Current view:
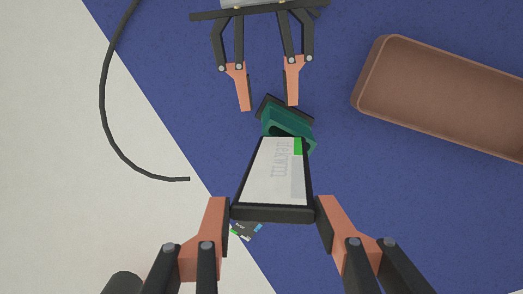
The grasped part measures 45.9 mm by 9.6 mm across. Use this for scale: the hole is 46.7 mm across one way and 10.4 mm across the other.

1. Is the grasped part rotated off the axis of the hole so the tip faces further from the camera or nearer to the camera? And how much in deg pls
further, 4°

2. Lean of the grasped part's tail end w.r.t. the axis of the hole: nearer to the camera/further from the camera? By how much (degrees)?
nearer, 4°

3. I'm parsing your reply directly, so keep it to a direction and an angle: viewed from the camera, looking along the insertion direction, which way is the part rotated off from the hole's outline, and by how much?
counterclockwise 29°

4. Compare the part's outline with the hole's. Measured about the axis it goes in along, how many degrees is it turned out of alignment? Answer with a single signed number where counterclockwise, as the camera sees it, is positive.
+29 degrees

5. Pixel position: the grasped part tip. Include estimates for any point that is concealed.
(282, 140)

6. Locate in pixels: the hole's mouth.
(289, 138)

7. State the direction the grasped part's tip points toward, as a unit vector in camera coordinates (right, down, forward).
[0.11, -0.31, 0.94]

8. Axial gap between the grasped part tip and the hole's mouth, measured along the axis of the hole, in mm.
Can't tell exactly from this far: roughly 0 to 8 mm. A closer look would help.

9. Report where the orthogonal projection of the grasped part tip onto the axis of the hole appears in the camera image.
(289, 140)

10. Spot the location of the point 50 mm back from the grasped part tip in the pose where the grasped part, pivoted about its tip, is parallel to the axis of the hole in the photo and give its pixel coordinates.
(285, 160)

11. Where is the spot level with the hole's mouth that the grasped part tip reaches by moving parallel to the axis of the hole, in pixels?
(282, 139)
